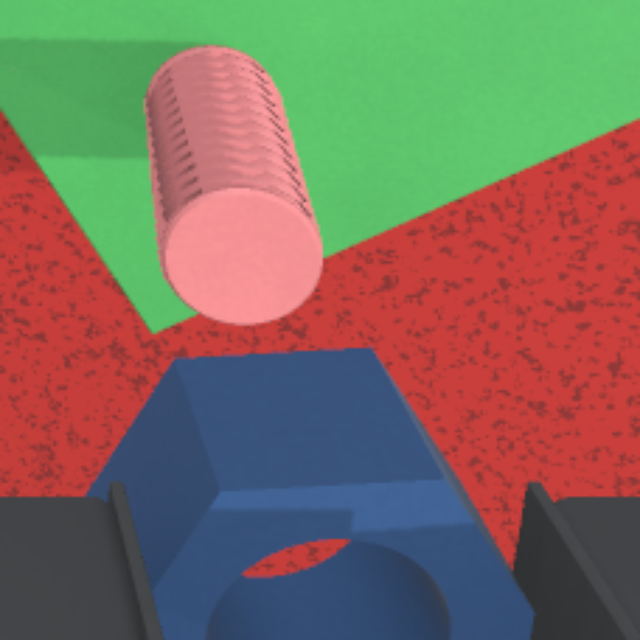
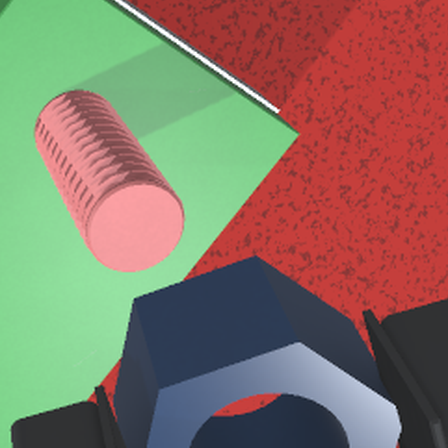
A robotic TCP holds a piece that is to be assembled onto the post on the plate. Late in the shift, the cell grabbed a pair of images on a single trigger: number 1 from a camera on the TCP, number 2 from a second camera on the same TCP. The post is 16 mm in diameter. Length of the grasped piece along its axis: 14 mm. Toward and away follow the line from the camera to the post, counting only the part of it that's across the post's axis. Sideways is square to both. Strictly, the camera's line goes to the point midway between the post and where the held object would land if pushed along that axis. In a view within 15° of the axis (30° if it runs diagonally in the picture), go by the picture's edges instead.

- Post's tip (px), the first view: [241, 260]
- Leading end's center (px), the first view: [268, 489]
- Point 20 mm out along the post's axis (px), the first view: [268, 399]
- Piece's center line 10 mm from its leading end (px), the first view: [310, 595]
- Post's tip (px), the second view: [136, 228]
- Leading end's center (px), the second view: [229, 358]
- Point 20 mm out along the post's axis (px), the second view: [191, 317]
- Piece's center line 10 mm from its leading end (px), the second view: [256, 429]
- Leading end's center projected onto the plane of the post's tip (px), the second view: [141, 220]
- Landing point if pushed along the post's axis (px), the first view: [229, 268]
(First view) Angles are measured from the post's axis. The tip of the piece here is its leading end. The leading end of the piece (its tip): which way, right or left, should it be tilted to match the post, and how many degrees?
Right, 9.0°
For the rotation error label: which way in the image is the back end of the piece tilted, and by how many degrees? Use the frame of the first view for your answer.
Right, 9.0°
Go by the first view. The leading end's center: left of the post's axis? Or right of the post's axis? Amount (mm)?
Left, 1.2 mm
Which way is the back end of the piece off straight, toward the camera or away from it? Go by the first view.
Away from the camera, by 2.2°.
